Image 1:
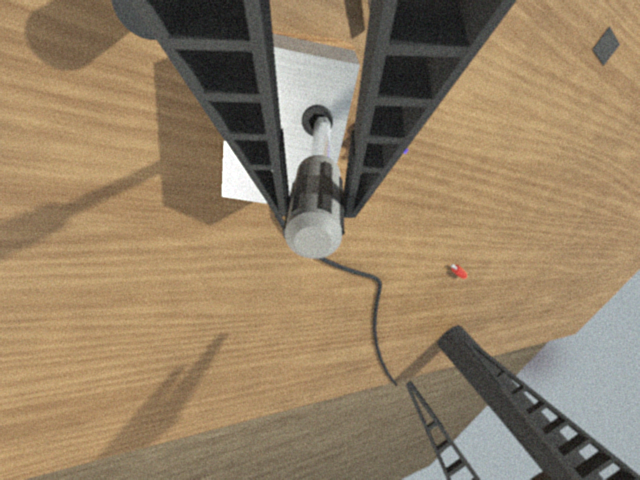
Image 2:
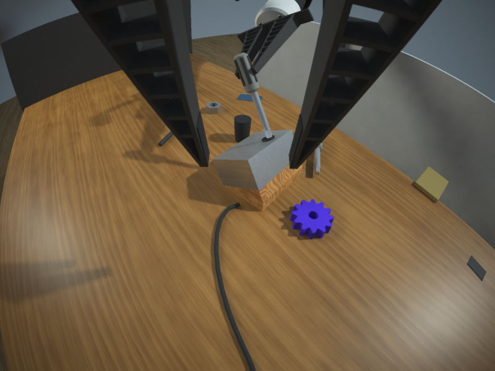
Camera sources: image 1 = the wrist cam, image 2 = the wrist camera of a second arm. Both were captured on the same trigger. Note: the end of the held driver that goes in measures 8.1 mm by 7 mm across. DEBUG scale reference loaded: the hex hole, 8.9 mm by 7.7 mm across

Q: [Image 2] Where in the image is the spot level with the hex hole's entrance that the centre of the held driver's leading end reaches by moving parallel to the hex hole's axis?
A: [269, 137]
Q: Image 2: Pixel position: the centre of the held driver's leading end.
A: [269, 137]
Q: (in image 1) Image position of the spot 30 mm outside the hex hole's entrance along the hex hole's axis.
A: [316, 144]
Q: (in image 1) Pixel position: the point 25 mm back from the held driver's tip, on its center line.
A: [321, 141]
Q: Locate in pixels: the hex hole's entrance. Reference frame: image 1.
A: [317, 122]
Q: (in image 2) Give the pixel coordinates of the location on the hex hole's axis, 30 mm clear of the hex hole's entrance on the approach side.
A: [260, 114]
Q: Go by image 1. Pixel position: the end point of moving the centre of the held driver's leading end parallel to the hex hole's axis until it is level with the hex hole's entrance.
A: [322, 123]
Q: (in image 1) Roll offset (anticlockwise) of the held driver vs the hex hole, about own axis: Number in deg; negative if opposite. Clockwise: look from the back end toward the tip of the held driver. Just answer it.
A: 9
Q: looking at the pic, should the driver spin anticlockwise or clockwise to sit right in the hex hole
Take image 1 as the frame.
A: clockwise
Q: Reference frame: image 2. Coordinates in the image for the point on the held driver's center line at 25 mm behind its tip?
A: [262, 118]
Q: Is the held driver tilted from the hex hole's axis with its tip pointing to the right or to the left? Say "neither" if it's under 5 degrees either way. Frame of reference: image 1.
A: neither
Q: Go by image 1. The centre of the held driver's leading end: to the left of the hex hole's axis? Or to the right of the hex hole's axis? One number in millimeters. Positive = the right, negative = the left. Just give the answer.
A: 2.8
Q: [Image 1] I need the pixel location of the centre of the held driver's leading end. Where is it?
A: [322, 123]
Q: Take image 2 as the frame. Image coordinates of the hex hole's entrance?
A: [267, 137]
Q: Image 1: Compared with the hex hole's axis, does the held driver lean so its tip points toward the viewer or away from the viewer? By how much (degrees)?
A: 0 degrees
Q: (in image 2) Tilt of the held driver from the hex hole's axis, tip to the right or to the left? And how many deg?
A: 1 degree right
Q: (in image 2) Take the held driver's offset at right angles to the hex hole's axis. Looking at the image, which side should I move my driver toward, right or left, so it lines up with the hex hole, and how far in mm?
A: Left, 2.0 mm
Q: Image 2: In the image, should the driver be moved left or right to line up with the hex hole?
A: Left
